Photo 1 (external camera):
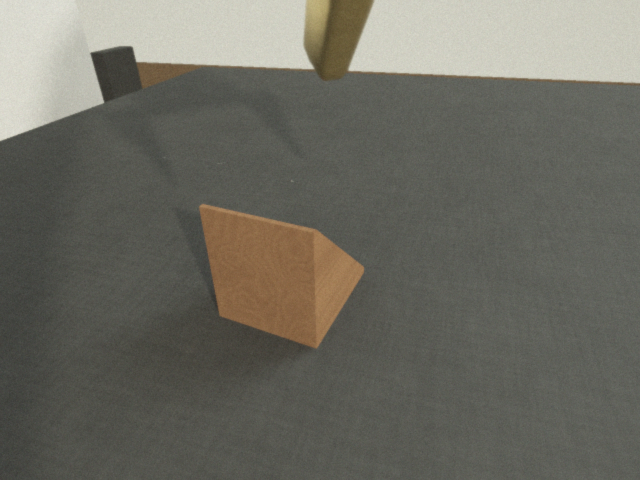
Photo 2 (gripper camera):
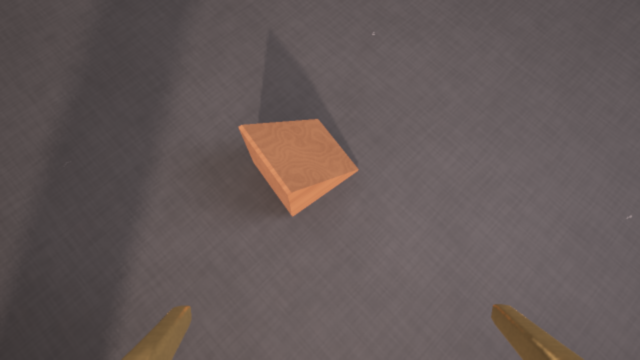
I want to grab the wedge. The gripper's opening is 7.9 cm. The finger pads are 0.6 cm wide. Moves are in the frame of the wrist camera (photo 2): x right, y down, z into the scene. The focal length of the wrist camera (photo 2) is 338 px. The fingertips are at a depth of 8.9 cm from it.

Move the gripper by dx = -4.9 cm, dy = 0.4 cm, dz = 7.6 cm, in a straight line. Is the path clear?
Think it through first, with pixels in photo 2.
Path of the gripper's tip: (343, 312) to (231, 259)
Height above the table: 10.4 cm to 2.9 cm
Nothing is in the way.
Answer: Yes
